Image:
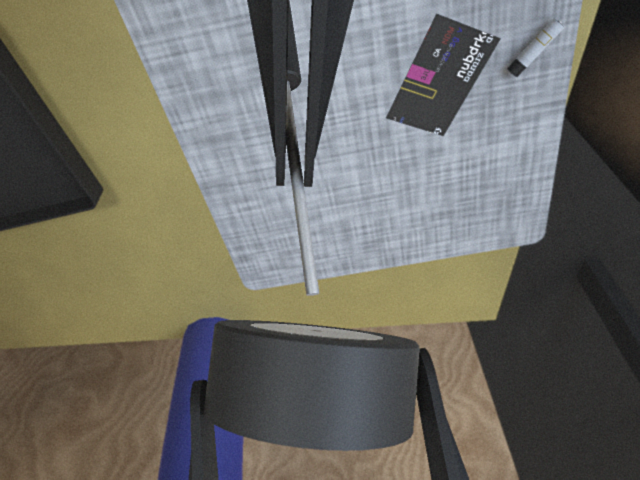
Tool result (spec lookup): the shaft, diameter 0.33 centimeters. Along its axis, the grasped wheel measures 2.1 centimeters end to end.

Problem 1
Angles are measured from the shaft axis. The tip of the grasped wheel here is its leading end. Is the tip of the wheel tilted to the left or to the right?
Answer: The tip is tilted to the right.

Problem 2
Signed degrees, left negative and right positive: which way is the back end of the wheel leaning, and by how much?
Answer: -14°

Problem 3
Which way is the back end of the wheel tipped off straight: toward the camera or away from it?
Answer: The back end is tipped away from the camera.

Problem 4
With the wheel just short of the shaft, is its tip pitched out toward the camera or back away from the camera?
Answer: Out toward the camera
